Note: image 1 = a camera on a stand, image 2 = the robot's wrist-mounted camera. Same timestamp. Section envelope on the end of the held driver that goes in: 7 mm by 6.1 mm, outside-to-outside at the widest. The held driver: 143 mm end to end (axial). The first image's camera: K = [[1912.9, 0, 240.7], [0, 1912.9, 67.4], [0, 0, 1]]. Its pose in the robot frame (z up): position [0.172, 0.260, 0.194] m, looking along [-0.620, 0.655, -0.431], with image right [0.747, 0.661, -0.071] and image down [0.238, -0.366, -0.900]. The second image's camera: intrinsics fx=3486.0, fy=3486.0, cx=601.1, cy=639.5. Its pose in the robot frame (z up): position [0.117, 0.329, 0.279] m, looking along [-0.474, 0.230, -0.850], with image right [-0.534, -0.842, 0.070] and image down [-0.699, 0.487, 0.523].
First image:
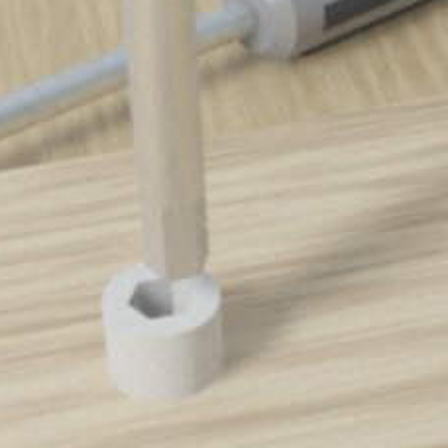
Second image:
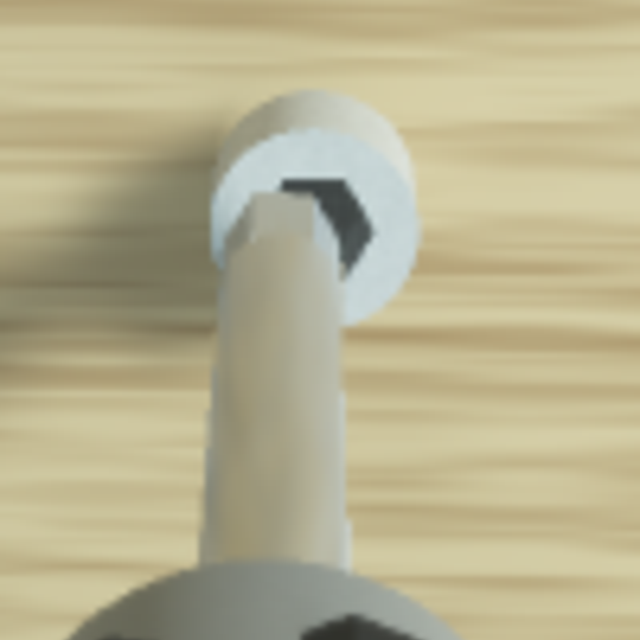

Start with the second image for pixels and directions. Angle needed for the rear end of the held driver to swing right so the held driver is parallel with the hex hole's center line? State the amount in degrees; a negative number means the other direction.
0
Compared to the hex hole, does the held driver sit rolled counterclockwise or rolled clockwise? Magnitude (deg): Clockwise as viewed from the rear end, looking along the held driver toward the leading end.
Clockwise, 1°
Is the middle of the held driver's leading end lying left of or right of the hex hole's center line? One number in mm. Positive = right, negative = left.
-2.0
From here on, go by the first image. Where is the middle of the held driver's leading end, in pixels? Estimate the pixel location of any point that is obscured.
(177, 264)
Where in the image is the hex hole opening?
(160, 297)
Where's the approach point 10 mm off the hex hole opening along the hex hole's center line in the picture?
(155, 225)
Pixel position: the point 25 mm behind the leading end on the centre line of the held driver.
(163, 70)
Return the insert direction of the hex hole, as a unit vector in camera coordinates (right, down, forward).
[0.04, 0.83, 0.55]
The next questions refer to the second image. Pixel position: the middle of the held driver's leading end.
(281, 240)
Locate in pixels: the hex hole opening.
(314, 230)
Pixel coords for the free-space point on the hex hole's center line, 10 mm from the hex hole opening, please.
(314, 280)
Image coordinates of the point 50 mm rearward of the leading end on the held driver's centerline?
(273, 551)
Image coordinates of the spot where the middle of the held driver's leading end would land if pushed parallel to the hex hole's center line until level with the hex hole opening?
(282, 217)
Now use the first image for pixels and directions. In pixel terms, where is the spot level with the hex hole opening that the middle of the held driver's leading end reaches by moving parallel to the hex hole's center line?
(180, 299)
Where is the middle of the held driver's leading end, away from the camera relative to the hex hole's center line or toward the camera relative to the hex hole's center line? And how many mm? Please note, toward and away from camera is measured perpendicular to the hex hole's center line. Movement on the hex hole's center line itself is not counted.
Toward, 0.5 mm
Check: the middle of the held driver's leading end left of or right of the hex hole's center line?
Right
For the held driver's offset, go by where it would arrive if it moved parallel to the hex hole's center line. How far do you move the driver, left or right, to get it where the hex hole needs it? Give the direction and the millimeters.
2.1 mm left
